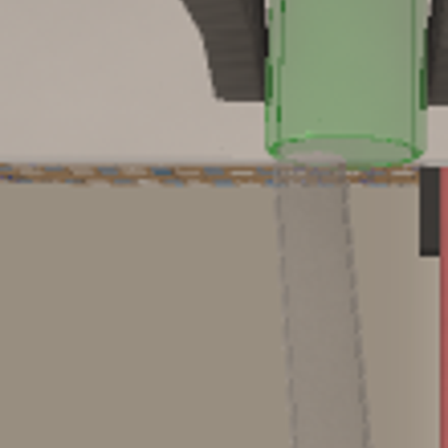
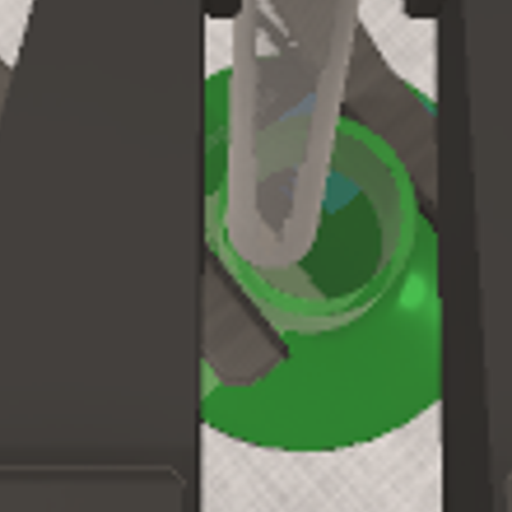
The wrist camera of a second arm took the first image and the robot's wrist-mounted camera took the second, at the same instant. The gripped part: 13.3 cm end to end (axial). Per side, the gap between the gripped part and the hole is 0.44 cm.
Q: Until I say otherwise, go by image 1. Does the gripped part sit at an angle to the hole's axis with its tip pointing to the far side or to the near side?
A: Far side
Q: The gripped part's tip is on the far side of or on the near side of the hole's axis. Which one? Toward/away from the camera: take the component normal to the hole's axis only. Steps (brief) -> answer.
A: Tip at (308, 163), hole at (344, 153)
Gap along the axis ≈ 2.0 mm
Pushed straight in, it lands at (309, 149)
Its miss has a component of 3.0 px to the near side
Scale that way ≈ 1.58 px/mm
Offset = 3.0 / 1.58 = 1.9 mm
Answer: Near side
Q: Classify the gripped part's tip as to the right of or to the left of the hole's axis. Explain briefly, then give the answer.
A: Tip at (308, 163), hole at (344, 153)
Gap along the axis ≈ 2.0 mm
Pushed straight in, it lands at (309, 149)
Its miss has a component of 35.7 px left
Scale that way ≈ 7.45 px/mm
Offset = 35.7 / 7.45 = 4.8 mm
Answer: Left
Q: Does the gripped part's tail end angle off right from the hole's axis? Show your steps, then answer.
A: Tip at (308, 163)
30 mm back along its center line: (327, 397)
If it were straight, that would be at (301, 399)
The difference has a component of 25.7 px right
At about 8.12 px/mm, that's 25.7 / 8.12 = 3.2 mm
Its tail end leans asin(3.2 / 30) = 6° that way, so its tip points left
Answer: Yes
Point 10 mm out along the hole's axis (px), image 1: (343, 226)
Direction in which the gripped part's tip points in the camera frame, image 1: [-0.11, -0.93, 0.36]
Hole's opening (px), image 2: (317, 212)
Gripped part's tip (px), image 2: (271, 223)
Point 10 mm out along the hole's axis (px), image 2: (321, 201)
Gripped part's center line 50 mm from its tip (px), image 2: (289, 64)
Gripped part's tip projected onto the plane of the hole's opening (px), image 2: (271, 225)
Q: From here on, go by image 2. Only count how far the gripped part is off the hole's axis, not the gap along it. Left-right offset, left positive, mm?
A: 5.0 mm
